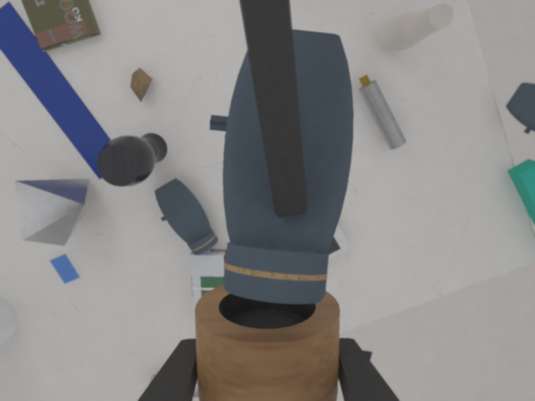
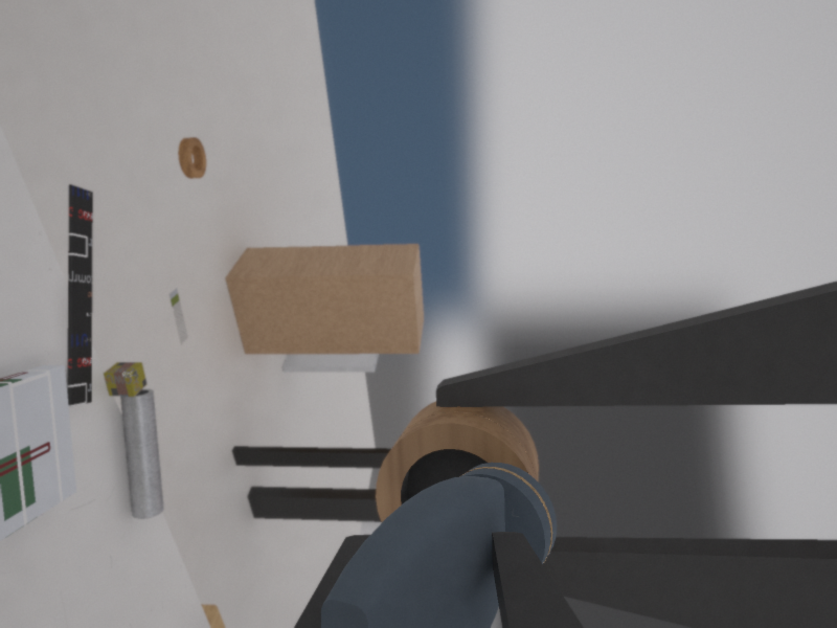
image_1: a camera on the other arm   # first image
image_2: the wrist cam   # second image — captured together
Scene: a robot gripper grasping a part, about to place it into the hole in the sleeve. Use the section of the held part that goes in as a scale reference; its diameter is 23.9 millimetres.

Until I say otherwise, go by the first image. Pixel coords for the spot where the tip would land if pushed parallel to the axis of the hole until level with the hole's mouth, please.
x=273, y=327
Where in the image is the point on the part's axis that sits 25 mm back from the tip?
x=283, y=187
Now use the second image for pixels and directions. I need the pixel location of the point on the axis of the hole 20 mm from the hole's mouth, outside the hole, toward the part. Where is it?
x=439, y=545
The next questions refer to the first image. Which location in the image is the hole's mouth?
x=267, y=304
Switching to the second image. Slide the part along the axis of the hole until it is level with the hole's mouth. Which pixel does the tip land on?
x=505, y=498
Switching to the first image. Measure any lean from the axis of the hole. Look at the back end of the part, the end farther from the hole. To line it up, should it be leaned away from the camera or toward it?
Toward it
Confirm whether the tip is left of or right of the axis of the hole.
Right
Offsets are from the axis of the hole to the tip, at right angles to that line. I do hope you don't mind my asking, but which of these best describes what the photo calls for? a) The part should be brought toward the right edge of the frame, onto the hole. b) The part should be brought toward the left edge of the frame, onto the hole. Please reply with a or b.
b
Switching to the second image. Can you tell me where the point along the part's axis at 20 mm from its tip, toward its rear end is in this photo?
x=469, y=551
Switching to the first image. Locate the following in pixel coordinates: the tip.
x=273, y=293
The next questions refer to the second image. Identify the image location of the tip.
x=503, y=515
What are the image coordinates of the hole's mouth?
x=454, y=501
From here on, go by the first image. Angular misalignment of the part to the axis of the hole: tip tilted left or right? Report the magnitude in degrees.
6° left
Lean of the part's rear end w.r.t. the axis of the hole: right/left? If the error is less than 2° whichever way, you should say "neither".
Right
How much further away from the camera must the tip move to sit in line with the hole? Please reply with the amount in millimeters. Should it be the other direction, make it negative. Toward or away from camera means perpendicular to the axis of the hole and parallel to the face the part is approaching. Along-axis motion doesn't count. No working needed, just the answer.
+12.2
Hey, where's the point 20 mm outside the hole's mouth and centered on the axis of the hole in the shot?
x=266, y=232
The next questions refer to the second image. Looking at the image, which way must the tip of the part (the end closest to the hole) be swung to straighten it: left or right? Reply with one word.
left
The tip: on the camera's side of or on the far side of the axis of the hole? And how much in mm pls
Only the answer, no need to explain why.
4.6 mm to the camera's side
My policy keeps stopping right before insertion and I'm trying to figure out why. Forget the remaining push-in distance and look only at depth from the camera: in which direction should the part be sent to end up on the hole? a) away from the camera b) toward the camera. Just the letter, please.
a
